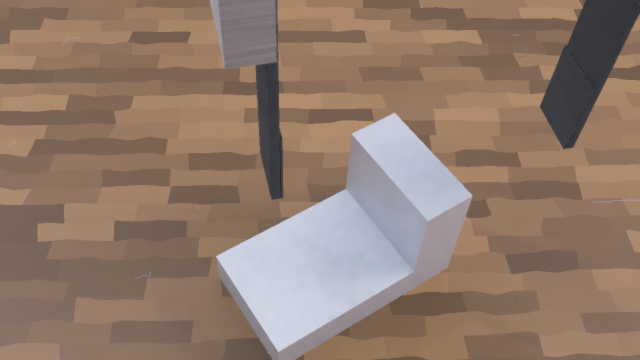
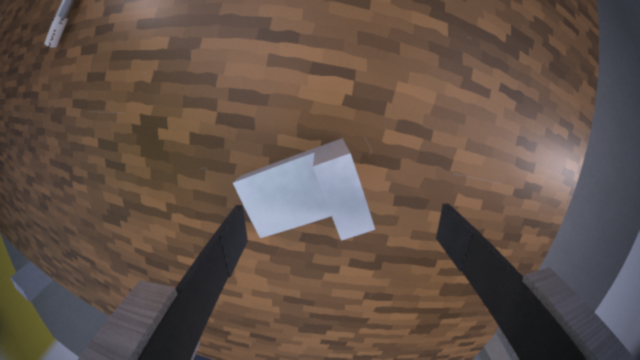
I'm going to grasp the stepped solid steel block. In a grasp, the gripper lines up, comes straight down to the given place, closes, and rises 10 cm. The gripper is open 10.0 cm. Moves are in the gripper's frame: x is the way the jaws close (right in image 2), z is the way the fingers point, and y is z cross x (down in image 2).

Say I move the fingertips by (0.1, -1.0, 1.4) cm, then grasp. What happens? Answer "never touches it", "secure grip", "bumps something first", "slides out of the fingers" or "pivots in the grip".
never touches it

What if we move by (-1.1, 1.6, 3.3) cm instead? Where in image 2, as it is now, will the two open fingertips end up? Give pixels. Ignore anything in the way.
(246, 221) and (399, 221)

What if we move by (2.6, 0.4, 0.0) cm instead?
(297, 231) and (477, 224)
